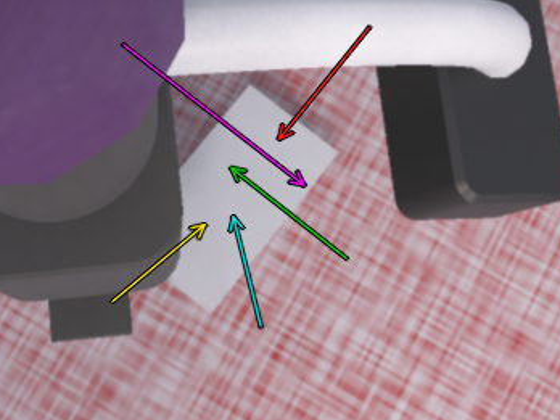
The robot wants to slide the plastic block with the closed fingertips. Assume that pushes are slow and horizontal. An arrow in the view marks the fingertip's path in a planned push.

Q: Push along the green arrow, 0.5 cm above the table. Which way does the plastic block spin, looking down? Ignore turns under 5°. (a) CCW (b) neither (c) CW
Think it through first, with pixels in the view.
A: The push goes from (346, 258) to (231, 168).
In the view, it goes mostly left.
The center of mass is at (229, 200). Projected to the push's height, it's at (228, 204).
The push's line passes above the center of mass.
Pushing left, above the center of mass, turns it counterclockwise.
Answer: a
